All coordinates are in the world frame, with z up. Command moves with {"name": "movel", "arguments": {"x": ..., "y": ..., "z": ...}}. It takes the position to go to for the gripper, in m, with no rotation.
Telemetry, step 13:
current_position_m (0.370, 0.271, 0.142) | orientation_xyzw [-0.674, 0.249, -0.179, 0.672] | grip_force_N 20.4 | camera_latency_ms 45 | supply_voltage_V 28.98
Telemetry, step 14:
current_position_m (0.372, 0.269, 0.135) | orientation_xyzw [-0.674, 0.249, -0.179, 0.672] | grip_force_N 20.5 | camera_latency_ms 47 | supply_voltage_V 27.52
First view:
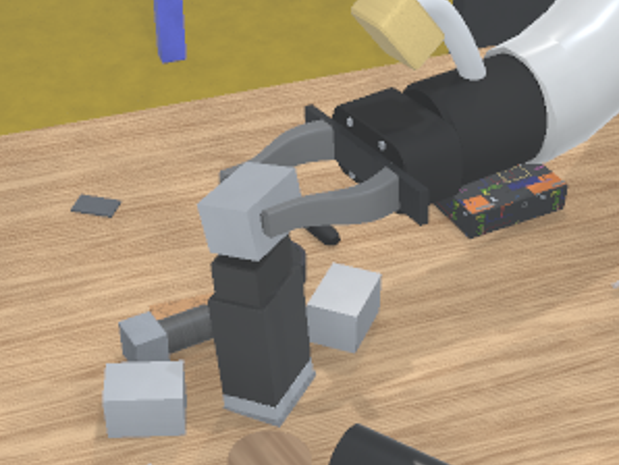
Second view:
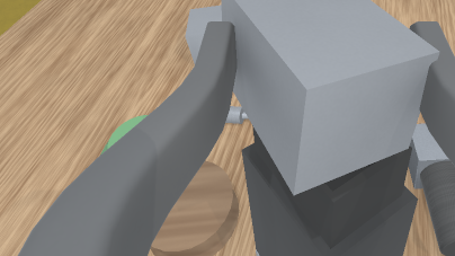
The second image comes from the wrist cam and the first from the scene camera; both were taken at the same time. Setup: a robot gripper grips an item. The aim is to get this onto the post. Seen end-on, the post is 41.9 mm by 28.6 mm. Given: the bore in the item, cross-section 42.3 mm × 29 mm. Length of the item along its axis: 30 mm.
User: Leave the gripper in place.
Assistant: {"name": "movel", "arguments": {"x": 0.372, "y": 0.269, "z": 0.135}}
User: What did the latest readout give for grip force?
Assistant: 20.5 N
